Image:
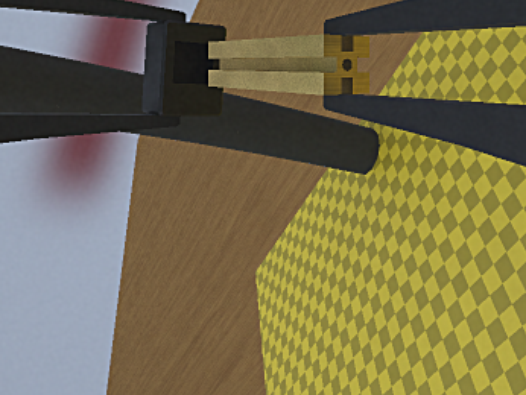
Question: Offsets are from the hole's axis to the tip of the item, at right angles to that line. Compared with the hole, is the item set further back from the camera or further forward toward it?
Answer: Further back

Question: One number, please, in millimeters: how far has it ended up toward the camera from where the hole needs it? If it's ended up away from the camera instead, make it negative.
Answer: -5 mm
